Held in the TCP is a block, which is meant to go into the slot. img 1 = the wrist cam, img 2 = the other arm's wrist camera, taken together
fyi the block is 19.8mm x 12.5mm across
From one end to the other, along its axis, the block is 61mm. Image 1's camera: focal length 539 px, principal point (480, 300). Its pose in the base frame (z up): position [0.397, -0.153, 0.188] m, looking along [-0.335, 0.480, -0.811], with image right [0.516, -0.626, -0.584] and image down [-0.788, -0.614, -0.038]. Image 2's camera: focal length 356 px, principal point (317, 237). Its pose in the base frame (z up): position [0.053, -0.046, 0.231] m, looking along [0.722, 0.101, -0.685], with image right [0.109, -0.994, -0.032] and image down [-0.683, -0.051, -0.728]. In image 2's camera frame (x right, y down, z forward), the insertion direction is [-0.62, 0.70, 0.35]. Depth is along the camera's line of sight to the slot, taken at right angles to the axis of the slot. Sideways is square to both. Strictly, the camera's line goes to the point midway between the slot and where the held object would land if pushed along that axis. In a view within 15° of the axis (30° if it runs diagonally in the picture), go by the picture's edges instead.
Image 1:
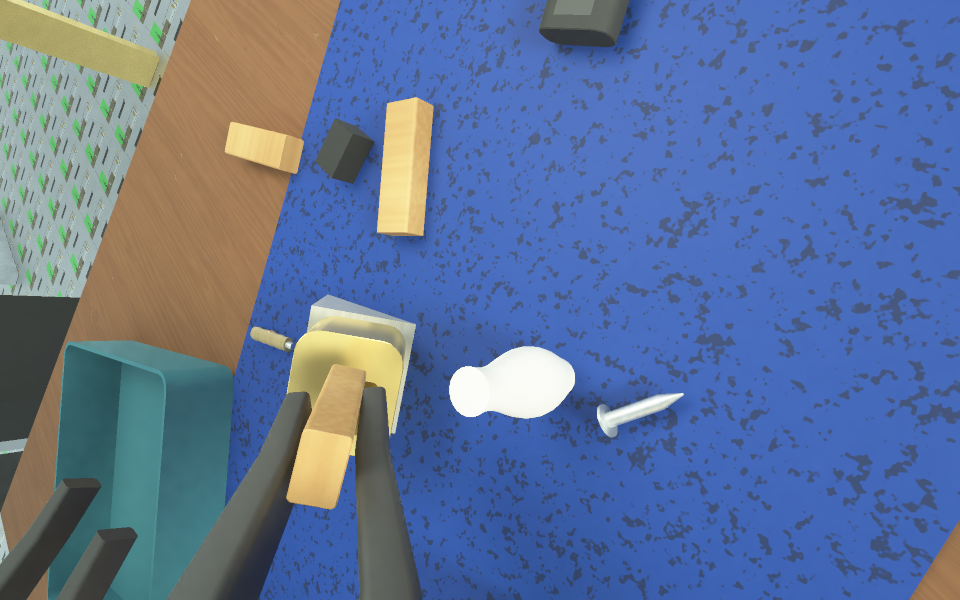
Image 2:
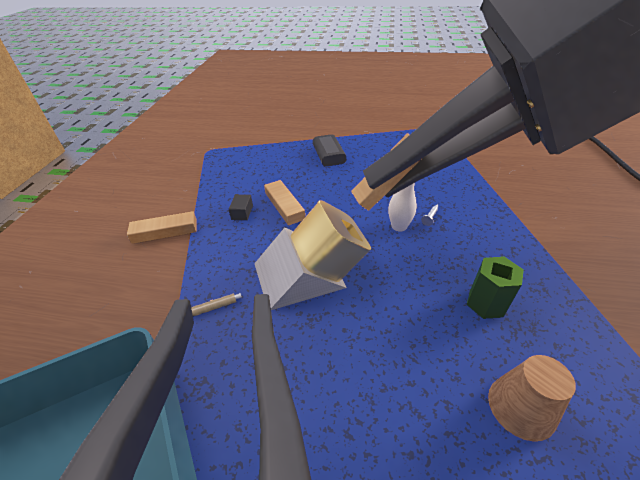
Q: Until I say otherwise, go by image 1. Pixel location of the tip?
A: (343, 392)
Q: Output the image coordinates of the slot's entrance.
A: (355, 407)
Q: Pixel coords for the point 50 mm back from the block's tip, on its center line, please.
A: (325, 452)
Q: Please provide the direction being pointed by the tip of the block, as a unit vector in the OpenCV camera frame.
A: [-0.15, -0.15, 0.98]
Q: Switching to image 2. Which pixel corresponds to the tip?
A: (359, 201)
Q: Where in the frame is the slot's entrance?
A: (352, 230)
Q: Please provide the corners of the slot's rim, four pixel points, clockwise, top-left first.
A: (340, 218), (352, 224), (363, 242), (351, 236)
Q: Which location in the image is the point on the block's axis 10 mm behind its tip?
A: (368, 192)
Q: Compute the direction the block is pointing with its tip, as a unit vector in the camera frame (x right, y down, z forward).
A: [-0.66, 0.67, 0.34]
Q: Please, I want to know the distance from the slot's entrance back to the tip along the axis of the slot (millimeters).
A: 20 mm
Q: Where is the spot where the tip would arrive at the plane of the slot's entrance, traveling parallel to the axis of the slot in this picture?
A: (343, 219)
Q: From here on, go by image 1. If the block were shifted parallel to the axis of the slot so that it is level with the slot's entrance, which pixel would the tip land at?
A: (350, 377)
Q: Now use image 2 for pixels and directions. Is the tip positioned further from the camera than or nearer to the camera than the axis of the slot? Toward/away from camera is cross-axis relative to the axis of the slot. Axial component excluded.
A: Further
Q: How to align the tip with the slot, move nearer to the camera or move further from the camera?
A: Nearer
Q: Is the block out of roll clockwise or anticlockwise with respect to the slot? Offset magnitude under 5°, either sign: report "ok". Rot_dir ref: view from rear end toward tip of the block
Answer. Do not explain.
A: ok
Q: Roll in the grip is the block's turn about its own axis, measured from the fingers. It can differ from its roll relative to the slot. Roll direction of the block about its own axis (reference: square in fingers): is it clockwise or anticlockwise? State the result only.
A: Clockwise
